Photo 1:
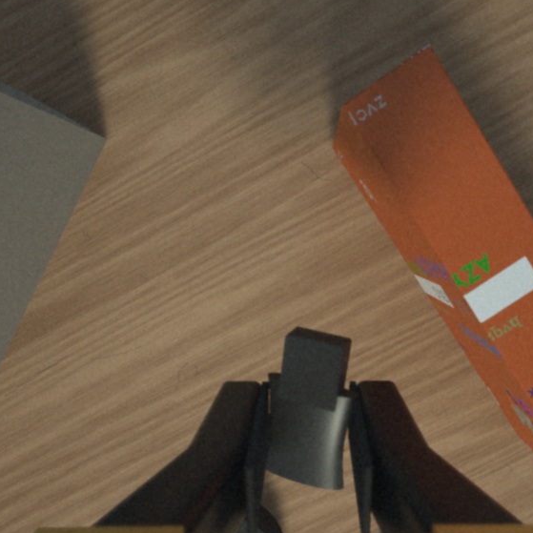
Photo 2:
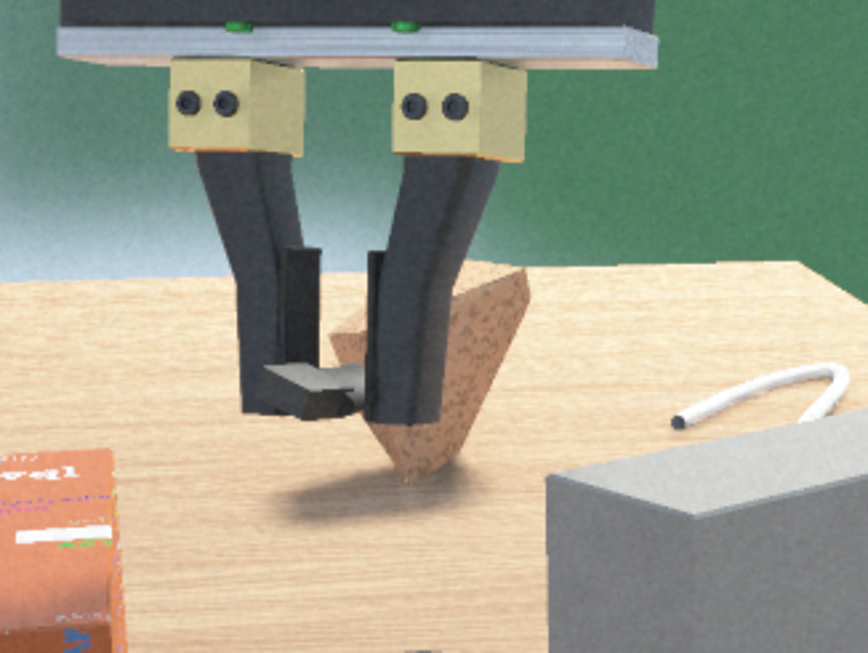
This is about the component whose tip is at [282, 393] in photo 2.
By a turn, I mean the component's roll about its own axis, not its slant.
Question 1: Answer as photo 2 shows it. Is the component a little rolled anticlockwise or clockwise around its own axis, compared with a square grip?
Clockwise
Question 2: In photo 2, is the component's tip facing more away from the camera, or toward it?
Toward
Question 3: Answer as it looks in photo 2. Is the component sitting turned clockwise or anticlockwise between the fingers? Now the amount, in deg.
18.9° clockwise
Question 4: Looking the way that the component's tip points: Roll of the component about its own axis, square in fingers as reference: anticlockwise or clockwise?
Anticlockwise
